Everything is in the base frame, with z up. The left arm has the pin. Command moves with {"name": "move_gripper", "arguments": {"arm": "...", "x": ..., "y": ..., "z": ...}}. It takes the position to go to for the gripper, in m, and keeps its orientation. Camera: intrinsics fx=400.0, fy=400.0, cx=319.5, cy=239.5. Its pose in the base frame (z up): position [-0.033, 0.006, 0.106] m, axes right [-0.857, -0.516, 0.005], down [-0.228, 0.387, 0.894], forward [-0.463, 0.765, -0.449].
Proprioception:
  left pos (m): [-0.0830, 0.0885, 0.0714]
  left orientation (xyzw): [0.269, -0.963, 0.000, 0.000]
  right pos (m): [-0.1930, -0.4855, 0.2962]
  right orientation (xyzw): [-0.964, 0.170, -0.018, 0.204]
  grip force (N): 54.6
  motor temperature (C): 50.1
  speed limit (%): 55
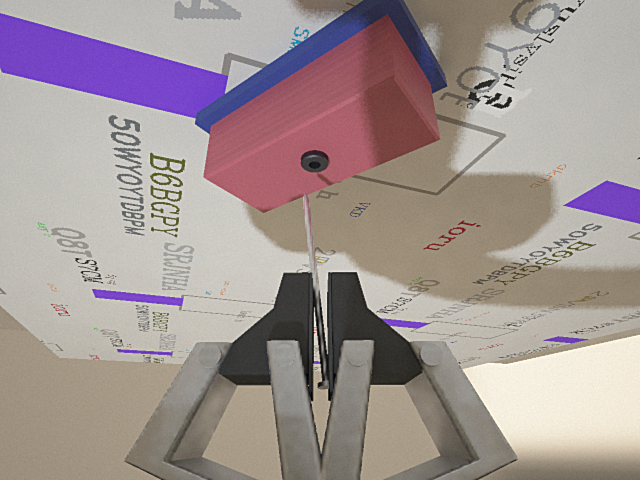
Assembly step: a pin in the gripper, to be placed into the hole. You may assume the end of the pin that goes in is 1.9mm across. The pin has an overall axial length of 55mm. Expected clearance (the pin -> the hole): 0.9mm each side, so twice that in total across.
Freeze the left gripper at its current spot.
{"name": "move_gripper", "arguments": {"arm": "left", "x": -0.0830, "y": 0.0885, "z": 0.0714}}

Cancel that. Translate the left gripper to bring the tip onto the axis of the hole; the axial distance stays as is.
{"name": "move_gripper", "arguments": {"arm": "left", "x": -0.0855, "y": 0.0872, "z": 0.0714}}
